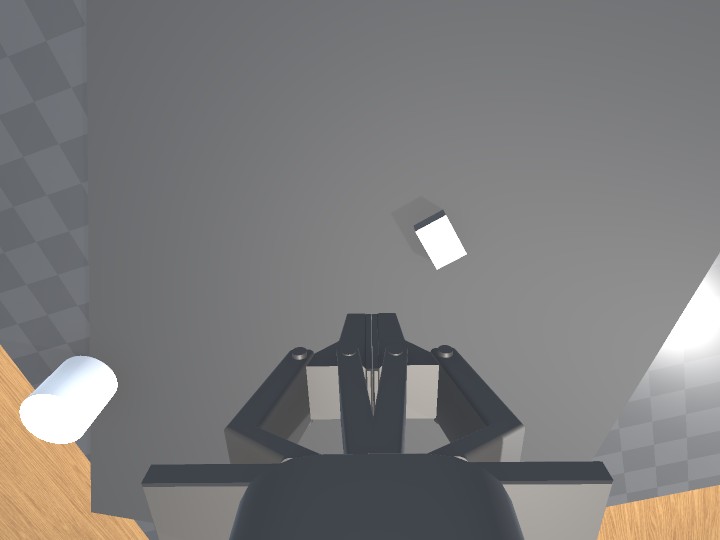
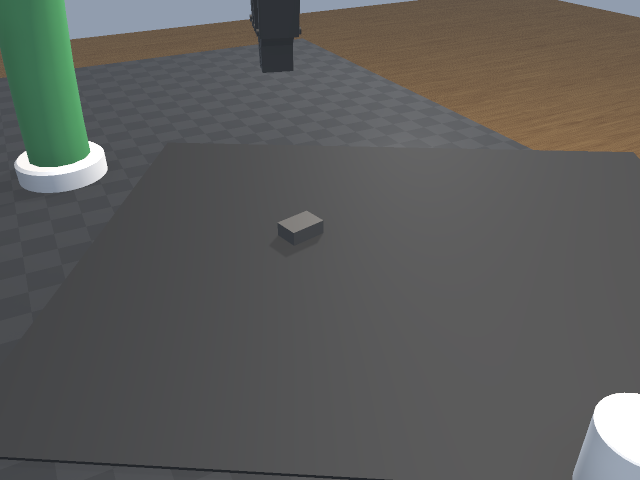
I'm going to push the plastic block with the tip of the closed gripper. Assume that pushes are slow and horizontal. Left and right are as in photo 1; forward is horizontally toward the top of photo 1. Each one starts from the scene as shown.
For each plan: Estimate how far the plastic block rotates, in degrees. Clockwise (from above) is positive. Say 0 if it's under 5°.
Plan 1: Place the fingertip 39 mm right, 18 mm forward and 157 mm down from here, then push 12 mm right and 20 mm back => 29
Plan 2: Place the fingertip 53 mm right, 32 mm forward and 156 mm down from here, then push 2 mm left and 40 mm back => 0
